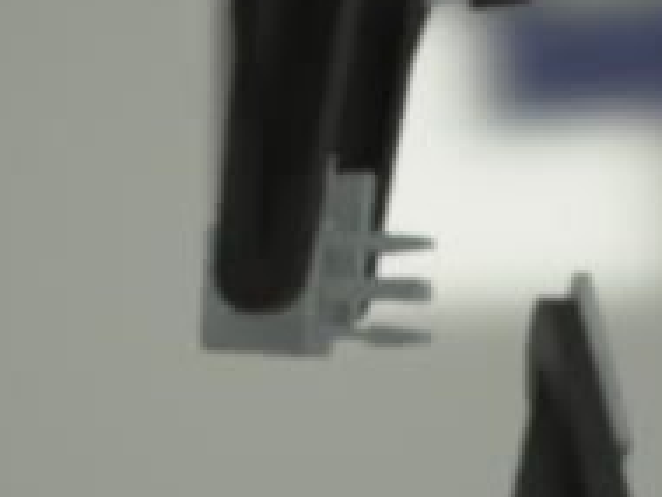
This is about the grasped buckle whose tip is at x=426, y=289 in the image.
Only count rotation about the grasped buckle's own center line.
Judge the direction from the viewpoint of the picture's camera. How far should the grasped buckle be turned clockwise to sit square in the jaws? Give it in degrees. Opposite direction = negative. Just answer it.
7
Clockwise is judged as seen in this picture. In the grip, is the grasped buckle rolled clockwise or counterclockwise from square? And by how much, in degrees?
Counterclockwise, 7°
